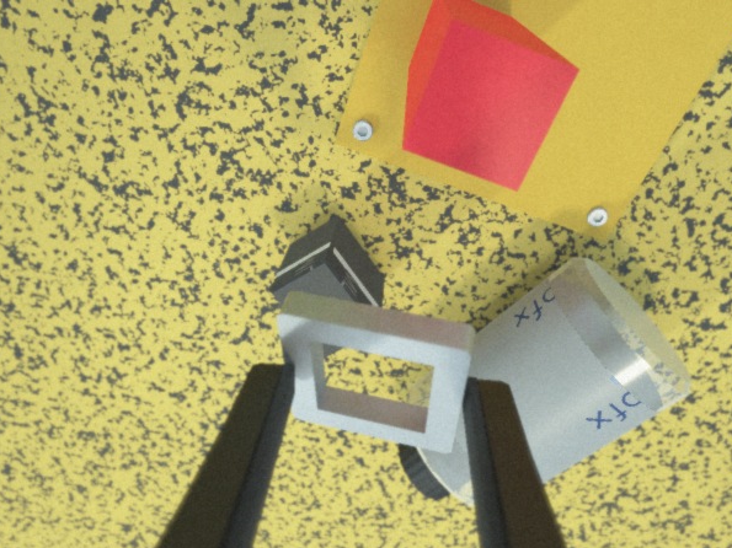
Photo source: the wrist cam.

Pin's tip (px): (487, 111)
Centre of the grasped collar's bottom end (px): (378, 364)
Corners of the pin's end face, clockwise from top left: (452, 18), (579, 69), (517, 191), (401, 149)
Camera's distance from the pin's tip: 7.9 cm
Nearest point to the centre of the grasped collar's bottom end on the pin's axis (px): (492, 124)
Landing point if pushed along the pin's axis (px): (380, 338)
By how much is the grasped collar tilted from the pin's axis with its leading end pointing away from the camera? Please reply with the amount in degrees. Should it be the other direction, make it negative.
-15
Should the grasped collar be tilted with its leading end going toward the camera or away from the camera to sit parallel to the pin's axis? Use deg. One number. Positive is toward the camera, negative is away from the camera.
-15
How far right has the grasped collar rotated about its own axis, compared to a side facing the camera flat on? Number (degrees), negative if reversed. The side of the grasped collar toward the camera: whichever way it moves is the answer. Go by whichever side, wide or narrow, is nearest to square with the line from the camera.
-10
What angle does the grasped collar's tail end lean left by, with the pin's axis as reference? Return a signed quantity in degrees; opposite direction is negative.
12
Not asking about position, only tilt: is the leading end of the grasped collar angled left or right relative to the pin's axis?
Right
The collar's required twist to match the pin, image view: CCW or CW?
CW
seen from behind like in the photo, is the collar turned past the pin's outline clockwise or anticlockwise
anticlockwise
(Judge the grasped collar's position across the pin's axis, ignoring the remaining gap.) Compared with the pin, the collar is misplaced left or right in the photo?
Left
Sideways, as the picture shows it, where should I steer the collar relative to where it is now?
Further right
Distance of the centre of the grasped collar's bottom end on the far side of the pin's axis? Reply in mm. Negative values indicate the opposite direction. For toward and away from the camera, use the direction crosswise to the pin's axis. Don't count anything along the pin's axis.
34.3
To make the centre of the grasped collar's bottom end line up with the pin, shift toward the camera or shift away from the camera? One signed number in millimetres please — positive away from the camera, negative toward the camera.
-34.3
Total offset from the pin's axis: 37.7 mm
